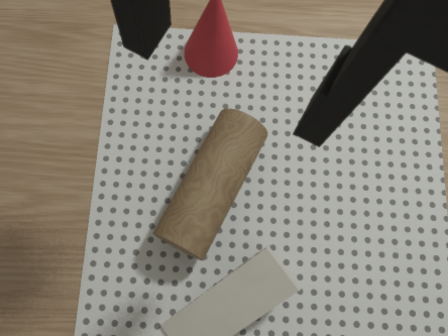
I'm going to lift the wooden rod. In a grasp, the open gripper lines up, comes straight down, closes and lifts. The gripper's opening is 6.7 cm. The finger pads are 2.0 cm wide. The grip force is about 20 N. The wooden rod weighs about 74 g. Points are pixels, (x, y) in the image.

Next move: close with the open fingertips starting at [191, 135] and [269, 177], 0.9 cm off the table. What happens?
It's held firmly, and lifts cleanly.
